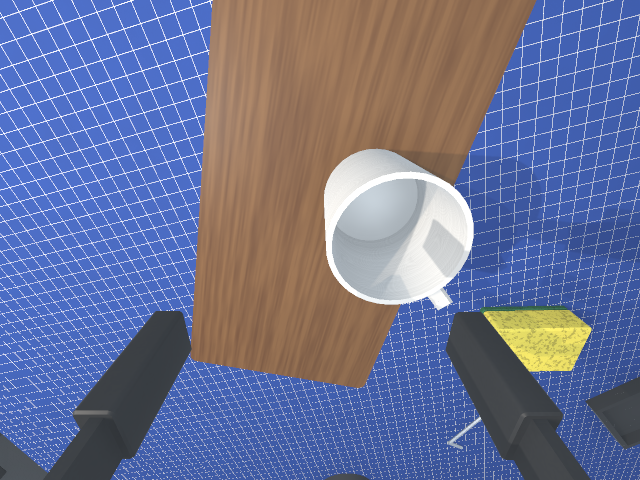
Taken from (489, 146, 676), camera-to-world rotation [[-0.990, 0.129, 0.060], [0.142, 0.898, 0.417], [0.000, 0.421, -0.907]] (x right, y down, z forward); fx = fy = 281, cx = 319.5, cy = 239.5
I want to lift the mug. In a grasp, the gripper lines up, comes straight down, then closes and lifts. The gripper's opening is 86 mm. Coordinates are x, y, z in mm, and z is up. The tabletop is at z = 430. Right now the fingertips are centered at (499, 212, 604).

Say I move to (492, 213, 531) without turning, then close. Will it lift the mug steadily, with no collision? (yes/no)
no
